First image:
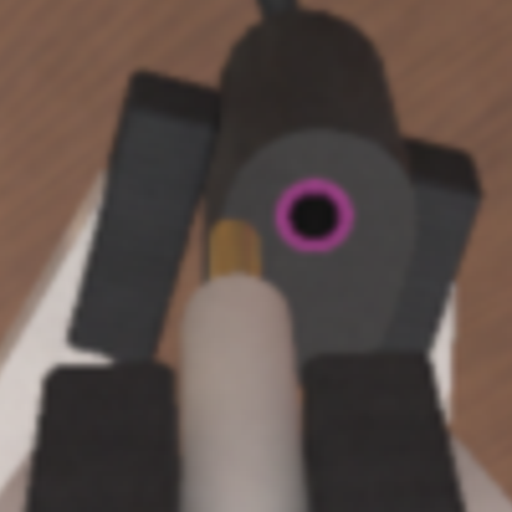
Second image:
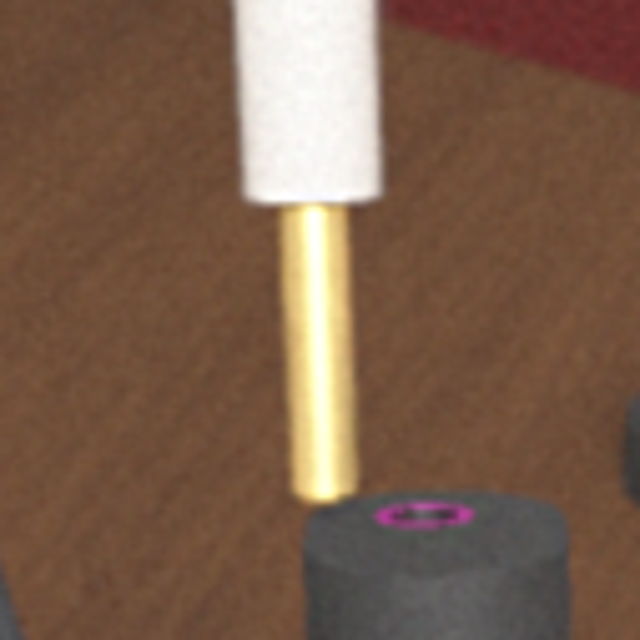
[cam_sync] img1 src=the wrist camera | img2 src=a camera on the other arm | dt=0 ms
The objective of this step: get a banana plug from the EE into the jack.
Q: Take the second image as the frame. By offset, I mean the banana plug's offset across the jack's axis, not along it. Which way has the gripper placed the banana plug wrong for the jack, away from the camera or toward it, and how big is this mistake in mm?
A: Toward the camera, 2.8 mm.

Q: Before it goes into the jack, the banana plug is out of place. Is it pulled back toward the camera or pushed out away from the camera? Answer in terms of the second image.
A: Pulled back

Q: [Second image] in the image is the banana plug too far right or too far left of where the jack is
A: too far left

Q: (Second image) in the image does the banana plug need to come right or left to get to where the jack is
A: right

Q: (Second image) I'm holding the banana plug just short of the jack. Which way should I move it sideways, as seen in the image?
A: Right.
